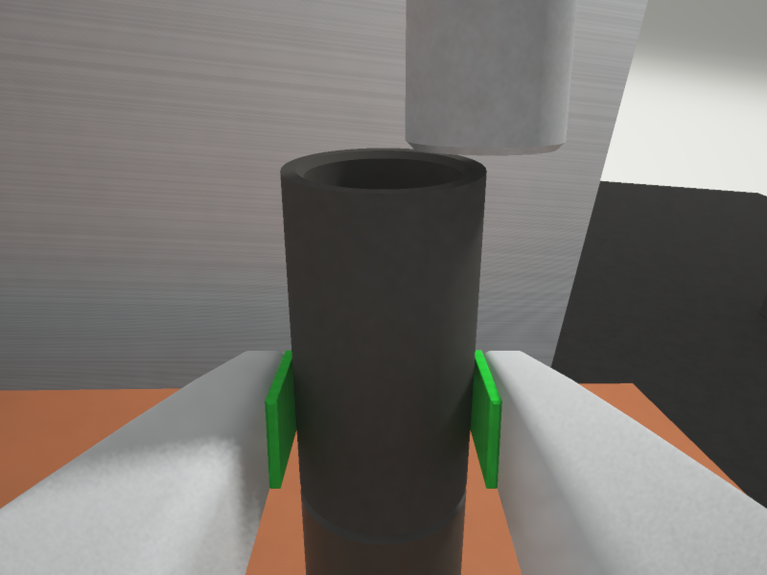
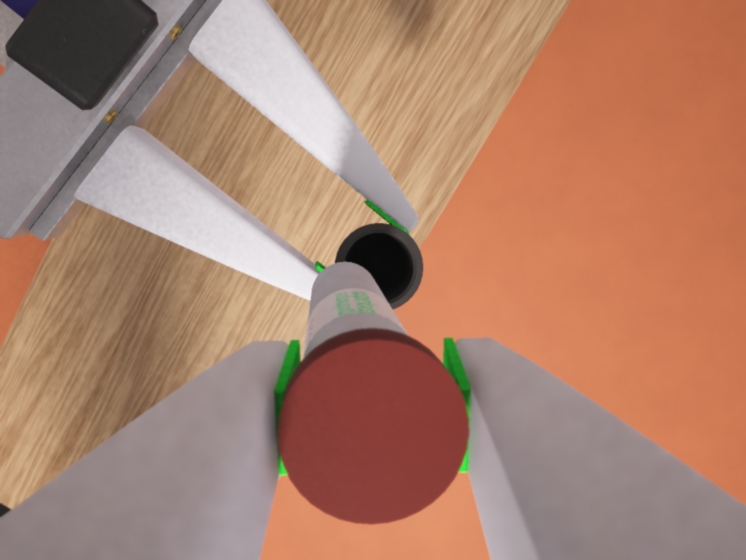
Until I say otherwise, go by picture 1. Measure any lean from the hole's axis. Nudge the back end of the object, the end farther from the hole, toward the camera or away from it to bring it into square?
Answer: Toward the camera
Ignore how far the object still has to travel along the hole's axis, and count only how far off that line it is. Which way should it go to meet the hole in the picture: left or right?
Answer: Left
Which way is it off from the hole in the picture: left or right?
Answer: Right
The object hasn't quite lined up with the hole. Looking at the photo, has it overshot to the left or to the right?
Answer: It has overshot to the right.
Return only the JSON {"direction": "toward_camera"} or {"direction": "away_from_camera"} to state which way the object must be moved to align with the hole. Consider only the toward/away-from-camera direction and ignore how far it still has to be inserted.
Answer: {"direction": "away_from_camera"}
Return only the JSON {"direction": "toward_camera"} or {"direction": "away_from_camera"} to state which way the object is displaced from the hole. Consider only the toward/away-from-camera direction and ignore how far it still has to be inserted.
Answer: {"direction": "toward_camera"}
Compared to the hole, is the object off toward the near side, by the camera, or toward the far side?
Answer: Toward the near side, 2.2 mm.
